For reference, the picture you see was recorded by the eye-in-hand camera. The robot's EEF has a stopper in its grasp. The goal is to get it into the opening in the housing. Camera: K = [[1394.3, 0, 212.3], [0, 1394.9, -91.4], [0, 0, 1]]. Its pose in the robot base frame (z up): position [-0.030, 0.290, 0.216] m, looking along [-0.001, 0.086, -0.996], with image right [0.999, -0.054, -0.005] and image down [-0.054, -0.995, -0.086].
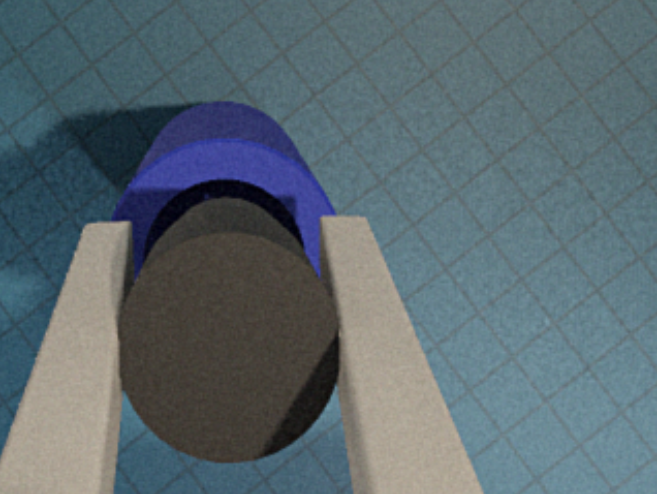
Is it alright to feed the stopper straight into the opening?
Yes. It's lined up and straight, so slide it straight in.
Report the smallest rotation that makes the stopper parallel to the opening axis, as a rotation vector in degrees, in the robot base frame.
[0, 0, 0]
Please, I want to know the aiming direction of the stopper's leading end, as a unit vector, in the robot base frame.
[0.00, 0.00, -1.00]
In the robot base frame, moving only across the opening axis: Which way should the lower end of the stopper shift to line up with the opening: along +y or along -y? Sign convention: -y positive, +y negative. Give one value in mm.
-0.1
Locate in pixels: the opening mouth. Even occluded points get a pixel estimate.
(224, 261)
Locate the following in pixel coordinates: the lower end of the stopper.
(226, 262)
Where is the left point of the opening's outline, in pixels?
(143, 261)
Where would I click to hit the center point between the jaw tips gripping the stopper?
(226, 246)
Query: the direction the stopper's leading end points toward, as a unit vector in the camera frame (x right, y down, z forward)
[0.01, 0.09, 1.00]
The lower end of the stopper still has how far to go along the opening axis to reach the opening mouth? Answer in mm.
Can't tell exactly when looking along the axis: about 0 to 7 mm. A look from the side would help.
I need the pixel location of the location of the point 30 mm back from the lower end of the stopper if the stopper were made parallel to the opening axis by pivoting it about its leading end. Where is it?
(228, 326)
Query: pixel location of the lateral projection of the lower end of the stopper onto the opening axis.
(224, 261)
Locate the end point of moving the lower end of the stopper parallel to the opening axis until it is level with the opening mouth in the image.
(226, 262)
